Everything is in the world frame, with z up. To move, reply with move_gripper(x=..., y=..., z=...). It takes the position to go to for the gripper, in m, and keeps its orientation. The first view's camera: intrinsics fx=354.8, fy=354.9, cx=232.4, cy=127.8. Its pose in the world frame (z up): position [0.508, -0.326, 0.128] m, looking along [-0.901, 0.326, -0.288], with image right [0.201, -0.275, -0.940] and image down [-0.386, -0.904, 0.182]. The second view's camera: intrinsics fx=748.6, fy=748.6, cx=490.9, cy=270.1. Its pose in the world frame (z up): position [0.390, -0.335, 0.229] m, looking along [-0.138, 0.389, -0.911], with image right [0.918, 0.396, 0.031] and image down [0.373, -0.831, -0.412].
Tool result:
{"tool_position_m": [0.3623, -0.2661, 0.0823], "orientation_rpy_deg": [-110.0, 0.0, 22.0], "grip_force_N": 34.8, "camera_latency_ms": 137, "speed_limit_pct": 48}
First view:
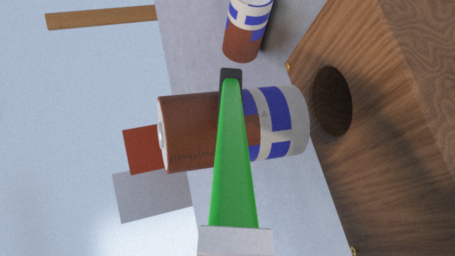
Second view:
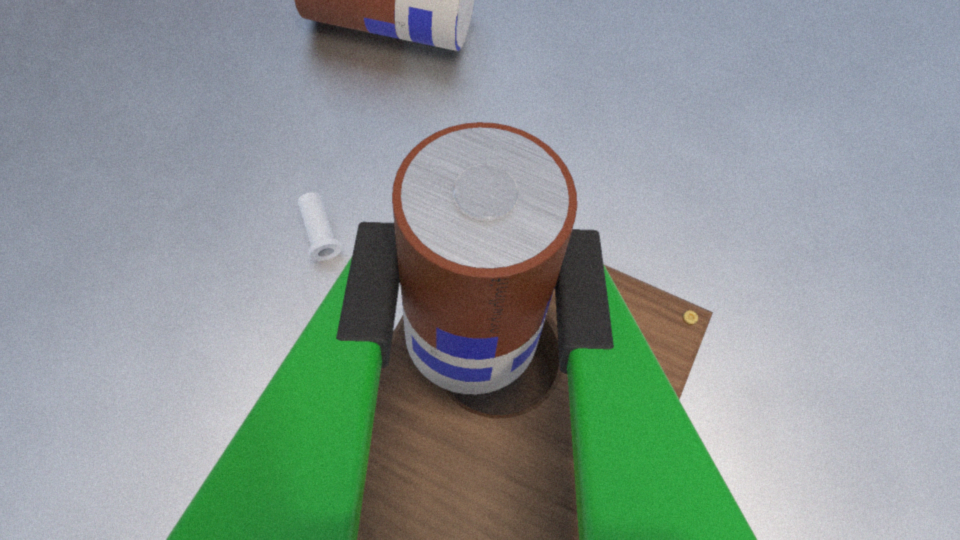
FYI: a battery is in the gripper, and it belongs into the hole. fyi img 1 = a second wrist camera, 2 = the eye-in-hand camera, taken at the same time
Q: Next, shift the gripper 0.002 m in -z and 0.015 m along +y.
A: move_gripper(x=0.3623, y=-0.2511, z=0.0803)
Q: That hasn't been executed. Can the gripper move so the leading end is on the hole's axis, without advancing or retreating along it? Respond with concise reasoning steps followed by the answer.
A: Now at [0.3623, -0.2661, 0.0823]
Move by [0.0068, 0.0028, 0.0000]
x: 0.3623 + 0.0068 = 0.3691
y: -0.2661 + 0.0028 = -0.2633
z: 0.0823 + 0.0000 = 0.0823
=> move_gripper(x=0.3691, y=-0.2633, z=0.0823)
